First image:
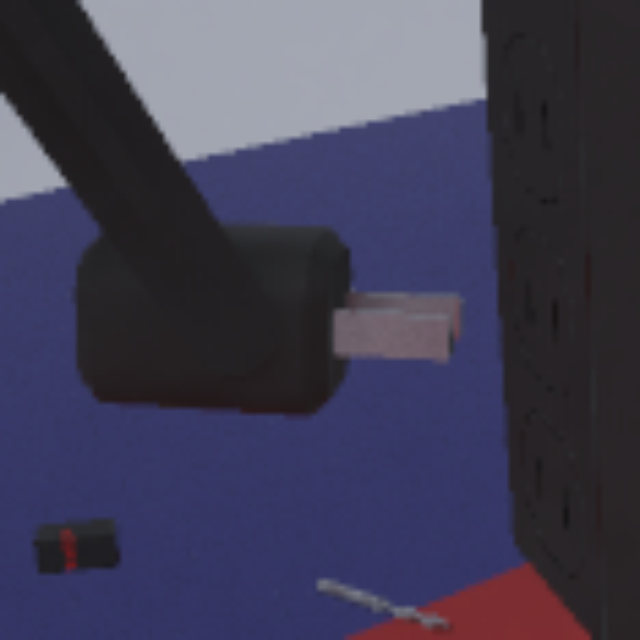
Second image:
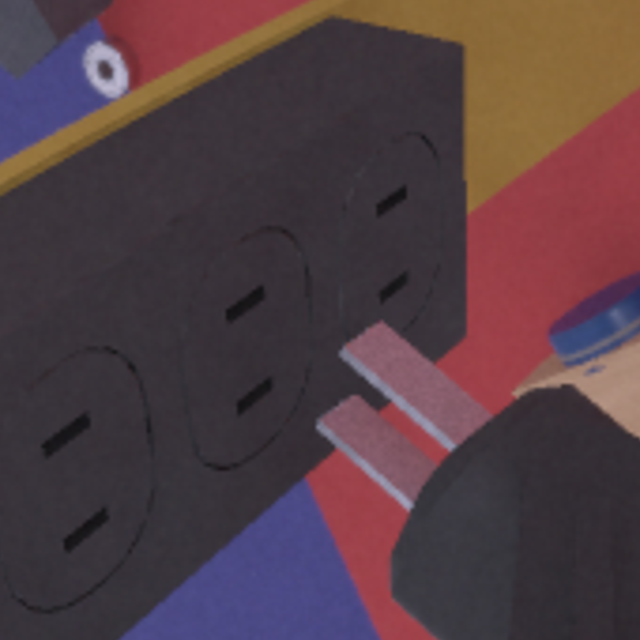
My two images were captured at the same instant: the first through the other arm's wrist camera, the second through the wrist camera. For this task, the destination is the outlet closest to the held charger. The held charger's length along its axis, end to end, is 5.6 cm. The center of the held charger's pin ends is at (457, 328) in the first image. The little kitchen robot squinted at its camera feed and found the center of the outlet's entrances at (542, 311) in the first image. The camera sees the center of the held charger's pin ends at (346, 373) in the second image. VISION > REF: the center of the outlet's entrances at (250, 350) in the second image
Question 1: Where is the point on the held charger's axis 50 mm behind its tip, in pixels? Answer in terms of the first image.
(131, 309)
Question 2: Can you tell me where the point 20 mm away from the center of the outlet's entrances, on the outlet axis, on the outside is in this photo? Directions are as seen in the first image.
(414, 330)
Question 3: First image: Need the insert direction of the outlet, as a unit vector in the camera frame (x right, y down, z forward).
[0.94, -0.13, 0.31]
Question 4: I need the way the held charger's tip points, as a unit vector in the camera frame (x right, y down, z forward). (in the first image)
[1.00, 0.05, -0.03]
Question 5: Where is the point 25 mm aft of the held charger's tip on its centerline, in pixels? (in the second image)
(513, 519)
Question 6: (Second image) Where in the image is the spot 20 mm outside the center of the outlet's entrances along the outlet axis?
(392, 403)
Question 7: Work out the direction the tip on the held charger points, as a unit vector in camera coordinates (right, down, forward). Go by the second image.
[-0.72, -0.65, 0.24]
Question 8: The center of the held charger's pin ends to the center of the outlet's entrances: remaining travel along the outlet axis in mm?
13.8 mm
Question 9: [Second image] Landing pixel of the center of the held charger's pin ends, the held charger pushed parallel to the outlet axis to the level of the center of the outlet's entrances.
(250, 338)
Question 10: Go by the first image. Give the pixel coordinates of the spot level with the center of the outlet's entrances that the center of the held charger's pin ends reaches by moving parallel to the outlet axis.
(545, 315)
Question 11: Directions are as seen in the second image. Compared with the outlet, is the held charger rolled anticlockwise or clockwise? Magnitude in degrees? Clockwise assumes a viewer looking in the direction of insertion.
anticlockwise, 2°
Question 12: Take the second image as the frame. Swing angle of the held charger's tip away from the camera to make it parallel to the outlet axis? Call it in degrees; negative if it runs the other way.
11
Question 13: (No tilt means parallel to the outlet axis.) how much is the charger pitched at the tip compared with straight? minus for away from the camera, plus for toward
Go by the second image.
+11°
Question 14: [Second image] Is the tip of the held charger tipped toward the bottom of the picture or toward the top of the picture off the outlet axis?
up
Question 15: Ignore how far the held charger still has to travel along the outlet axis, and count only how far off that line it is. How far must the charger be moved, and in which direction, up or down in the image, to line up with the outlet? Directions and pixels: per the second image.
1.3 mm down
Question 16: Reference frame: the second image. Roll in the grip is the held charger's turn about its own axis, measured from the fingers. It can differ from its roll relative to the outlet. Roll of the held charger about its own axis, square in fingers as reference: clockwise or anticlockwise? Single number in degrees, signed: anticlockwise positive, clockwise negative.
-1
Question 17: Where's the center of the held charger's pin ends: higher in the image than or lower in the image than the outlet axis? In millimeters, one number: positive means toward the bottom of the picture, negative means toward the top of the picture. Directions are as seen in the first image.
0.6
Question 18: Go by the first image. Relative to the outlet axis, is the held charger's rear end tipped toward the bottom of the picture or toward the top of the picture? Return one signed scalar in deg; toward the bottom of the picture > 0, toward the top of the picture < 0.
-11
